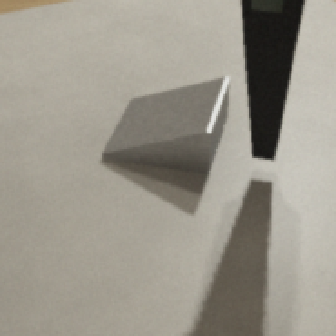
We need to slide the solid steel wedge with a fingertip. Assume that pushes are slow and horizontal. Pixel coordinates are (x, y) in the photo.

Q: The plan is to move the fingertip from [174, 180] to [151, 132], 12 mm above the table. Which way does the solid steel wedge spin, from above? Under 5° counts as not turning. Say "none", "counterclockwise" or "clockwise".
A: clockwise

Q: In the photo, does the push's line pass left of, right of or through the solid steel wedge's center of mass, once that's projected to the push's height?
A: Left of it

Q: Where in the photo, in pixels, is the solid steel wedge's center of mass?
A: [180, 125]
